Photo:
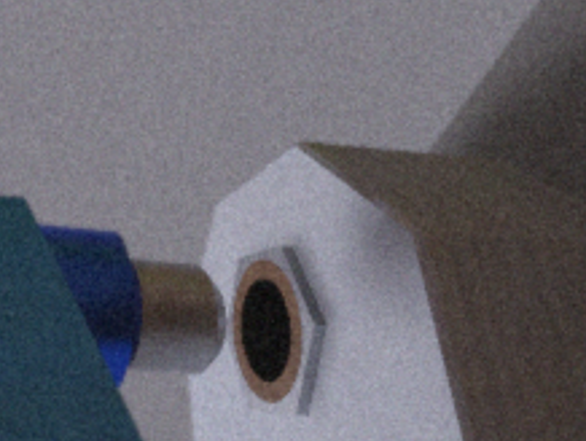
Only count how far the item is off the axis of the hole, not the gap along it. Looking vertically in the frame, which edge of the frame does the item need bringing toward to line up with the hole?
The bottom edge

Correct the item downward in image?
Yes

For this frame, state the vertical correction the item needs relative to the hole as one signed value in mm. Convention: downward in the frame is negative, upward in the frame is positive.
-0.7 mm

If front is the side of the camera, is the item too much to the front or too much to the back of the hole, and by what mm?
Too much to the front, 10.5 mm.

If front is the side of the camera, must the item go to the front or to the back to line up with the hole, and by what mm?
To the back, 10.5 mm.
